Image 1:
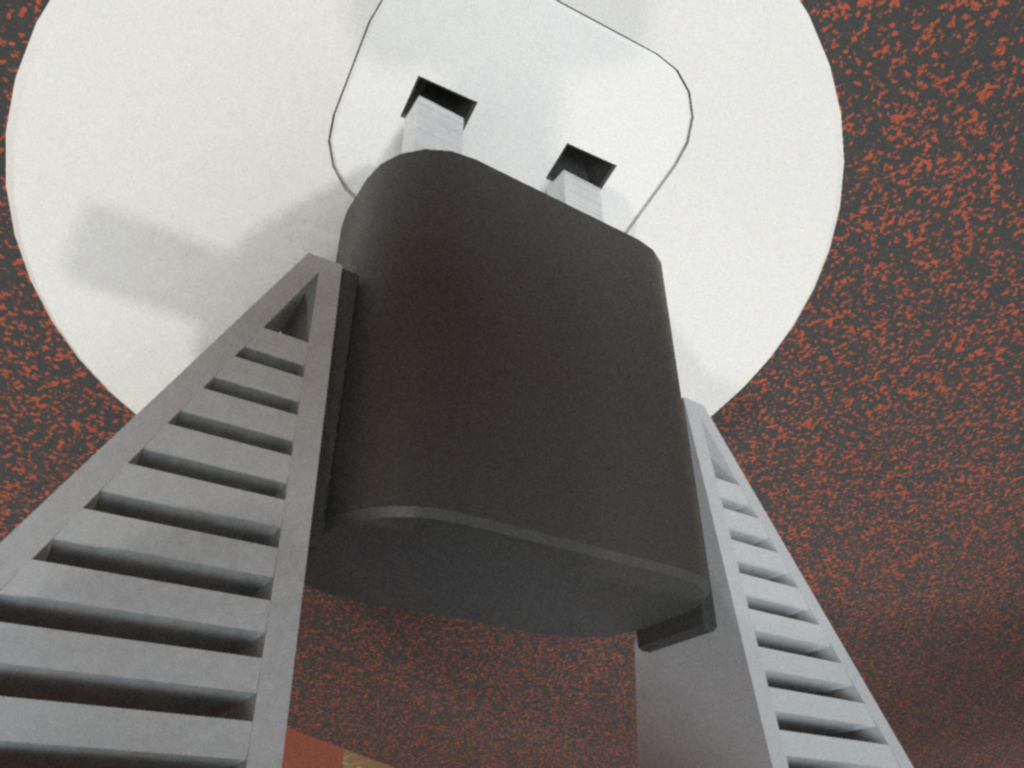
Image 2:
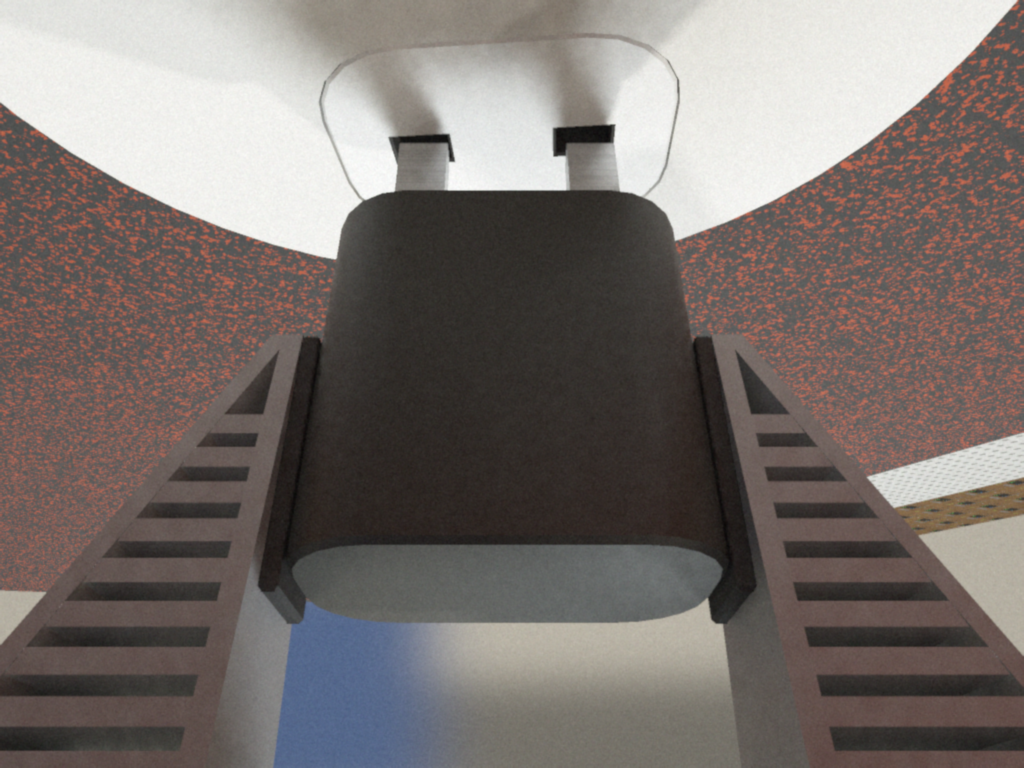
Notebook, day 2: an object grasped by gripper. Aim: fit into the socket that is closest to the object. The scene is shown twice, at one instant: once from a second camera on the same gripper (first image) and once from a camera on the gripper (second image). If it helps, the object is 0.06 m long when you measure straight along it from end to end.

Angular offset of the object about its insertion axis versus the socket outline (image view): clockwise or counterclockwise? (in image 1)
clockwise
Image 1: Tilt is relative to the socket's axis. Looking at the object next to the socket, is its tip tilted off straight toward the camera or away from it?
Its tip is tilted off toward the camera.
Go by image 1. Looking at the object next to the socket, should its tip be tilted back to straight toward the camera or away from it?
Its tip should be tilted back away from the camera.
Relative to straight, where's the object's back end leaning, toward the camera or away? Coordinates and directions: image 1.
It's leaning away from the camera.
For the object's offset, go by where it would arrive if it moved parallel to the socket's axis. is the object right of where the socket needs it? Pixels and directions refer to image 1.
no
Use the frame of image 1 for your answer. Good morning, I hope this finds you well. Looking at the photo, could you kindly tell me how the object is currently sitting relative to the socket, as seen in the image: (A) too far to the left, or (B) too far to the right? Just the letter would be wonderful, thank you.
A
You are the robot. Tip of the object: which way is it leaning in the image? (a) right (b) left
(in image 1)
a
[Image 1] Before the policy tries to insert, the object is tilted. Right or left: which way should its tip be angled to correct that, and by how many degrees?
Left, 7 degrees
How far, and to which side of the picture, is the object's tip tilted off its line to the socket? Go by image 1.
7° to the right
